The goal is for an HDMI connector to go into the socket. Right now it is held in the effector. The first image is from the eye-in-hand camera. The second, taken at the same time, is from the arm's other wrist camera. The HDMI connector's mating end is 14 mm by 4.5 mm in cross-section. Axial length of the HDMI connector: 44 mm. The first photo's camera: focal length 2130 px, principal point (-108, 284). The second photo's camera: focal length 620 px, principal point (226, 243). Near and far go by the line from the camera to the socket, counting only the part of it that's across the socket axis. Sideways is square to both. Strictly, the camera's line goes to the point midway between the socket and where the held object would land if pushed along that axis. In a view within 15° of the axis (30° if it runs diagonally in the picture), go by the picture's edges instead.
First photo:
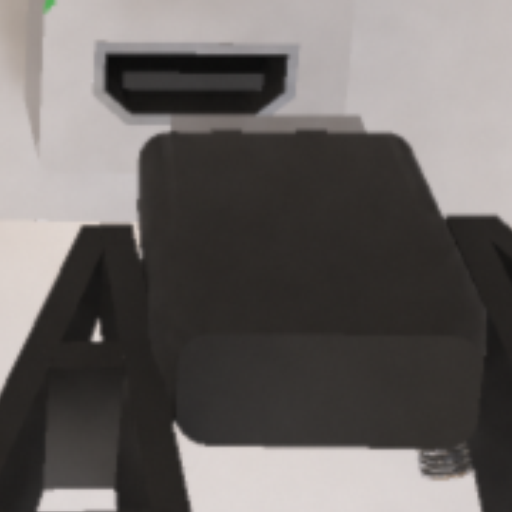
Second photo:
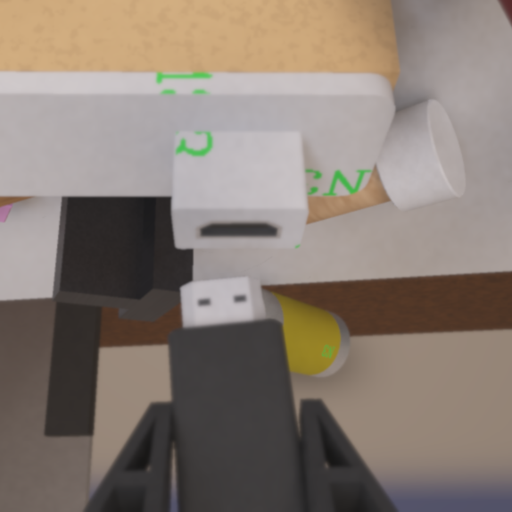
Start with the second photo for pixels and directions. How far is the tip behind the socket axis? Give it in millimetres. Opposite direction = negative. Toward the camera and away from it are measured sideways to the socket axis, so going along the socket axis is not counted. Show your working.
The second photo: tip at (220, 283), socket at (238, 229)
The first photo: tip at (263, 143), socket at (194, 84)
Let g be the gap along the axis, d the offset away from the second photo's camera, and s the offset to the right in the second photo
s ≈ -3.6 mm
In the second photo it looks 9.4 mm out along the axis: 0.87 g + 0.49 d + 0.01 s = 9.4
In the first photo it looks 6.3 mm out along the axis: 0.31 g - 0.84 d - 0.44 s = 6.3
Solving: g = 11.6 mm, d = -1.3 mm
So: -1.3

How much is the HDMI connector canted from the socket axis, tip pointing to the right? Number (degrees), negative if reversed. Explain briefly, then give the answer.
Tip at (220, 283)
30 mm back along its center line: (238, 459)
If it were straight, that would be at (221, 460)
The difference has a component of 17.2 px to the right
At about 6.48 px/mm, that's 17.2 / 6.48 = 2.7 mm
Its rear end leans asin(2.7 / 30) = 5° that way, so its tip points to the left
So: -5
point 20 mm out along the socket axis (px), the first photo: (234, 162)
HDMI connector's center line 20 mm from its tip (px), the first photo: (287, 237)
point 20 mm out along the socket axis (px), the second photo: (241, 330)
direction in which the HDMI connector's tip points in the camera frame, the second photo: [-0.10, -0.87, 0.48]
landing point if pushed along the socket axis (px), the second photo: (219, 226)
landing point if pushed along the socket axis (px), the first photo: (238, 99)

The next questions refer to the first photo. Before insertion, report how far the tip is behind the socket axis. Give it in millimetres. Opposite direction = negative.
2.9

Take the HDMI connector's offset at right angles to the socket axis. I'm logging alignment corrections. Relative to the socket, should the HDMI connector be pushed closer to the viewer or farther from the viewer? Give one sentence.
It should be pushed closer to the viewer.

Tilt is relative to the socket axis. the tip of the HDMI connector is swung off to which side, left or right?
right

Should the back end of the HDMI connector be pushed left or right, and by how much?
Right, 5°

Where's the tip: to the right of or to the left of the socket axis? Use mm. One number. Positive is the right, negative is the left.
2.5

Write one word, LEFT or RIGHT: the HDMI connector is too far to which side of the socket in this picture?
RIGHT
